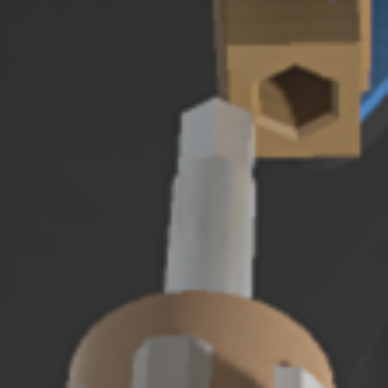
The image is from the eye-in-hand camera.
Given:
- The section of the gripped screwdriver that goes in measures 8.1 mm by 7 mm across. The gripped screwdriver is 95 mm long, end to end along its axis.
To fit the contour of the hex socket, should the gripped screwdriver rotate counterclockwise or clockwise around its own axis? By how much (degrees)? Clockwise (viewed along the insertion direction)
0°
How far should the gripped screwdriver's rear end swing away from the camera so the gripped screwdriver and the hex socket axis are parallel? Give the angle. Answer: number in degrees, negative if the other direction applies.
4
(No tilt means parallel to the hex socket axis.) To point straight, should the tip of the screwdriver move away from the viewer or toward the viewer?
toward
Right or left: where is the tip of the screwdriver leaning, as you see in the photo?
right
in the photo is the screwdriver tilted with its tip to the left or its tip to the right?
right
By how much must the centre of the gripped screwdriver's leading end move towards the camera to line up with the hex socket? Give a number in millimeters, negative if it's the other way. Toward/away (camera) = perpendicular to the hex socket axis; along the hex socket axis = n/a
1.1
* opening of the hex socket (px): (295, 102)
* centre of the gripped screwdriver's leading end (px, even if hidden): (218, 127)
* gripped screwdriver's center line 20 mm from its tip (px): (210, 255)
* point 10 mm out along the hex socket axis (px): (298, 169)
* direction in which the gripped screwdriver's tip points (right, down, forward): [0.00, -0.77, 0.64]
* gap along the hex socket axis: 2.4 mm
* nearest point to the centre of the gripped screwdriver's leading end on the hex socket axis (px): (296, 117)
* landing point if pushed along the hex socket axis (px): (218, 111)
